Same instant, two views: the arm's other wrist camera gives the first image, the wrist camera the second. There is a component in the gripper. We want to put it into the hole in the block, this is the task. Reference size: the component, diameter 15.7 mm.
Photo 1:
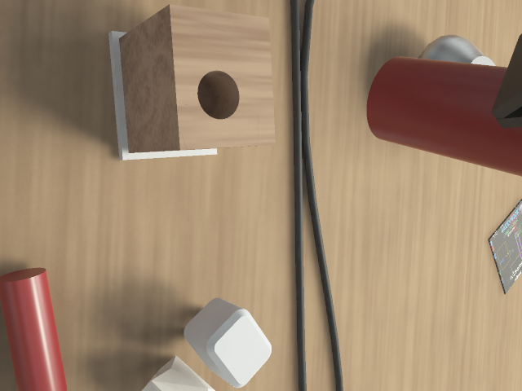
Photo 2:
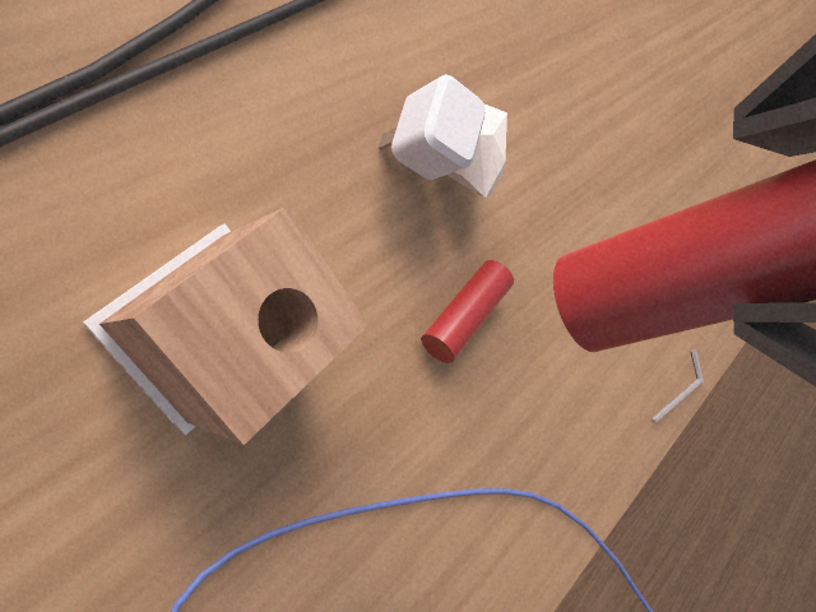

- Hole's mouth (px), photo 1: x=219, y=95
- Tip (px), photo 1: x=393, y=99
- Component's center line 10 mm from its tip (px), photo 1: x=441, y=108
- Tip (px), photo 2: x=582, y=302
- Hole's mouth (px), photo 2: x=288, y=320
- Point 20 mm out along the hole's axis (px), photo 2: x=327, y=317
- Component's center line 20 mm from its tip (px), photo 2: x=719, y=260
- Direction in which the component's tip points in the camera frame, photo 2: [-0.69, 0.26, 0.68]
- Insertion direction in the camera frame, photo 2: [-0.59, 0.05, 0.81]
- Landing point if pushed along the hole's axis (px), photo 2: x=335, y=319
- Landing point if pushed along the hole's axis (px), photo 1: x=200, y=127

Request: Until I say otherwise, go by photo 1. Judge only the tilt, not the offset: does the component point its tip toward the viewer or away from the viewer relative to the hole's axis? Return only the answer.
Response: Toward

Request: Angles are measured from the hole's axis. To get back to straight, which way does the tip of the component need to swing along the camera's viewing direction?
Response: Away from the camera

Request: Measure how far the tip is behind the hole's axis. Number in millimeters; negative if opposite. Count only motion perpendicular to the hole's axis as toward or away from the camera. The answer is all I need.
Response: -10

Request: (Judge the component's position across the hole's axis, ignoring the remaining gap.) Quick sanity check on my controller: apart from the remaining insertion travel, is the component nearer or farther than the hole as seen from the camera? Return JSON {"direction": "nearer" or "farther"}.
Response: {"direction": "nearer"}

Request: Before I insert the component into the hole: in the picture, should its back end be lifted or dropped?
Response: Lifted

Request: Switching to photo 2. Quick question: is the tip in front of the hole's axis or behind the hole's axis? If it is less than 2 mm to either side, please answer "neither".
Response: Behind

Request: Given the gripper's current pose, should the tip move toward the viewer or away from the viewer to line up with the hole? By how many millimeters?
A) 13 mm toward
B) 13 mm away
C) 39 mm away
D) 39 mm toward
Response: A
